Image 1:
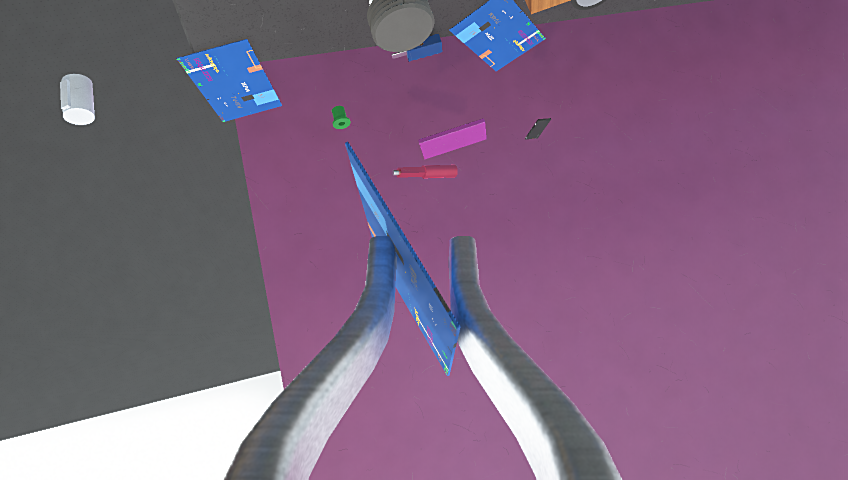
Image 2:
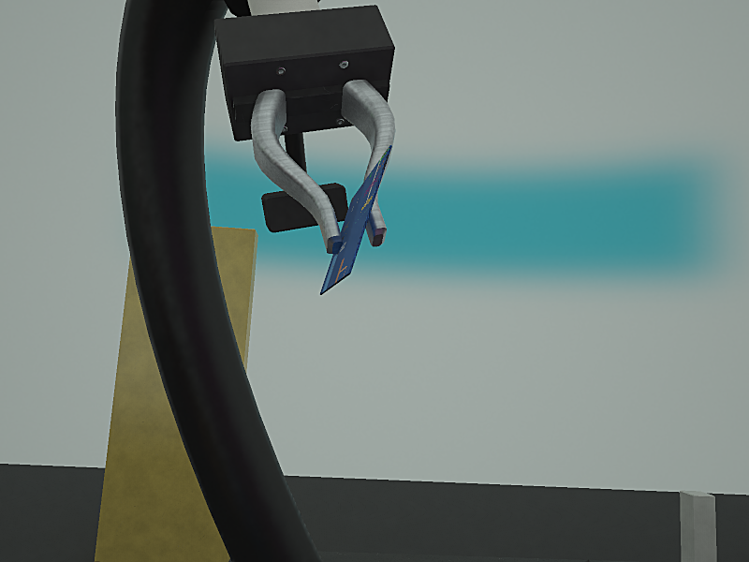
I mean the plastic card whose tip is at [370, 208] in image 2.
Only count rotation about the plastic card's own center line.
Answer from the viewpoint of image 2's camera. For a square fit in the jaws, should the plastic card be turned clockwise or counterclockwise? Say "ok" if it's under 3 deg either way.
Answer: counterclockwise
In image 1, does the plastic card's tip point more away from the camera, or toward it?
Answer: away
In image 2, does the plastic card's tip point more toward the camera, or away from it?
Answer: toward
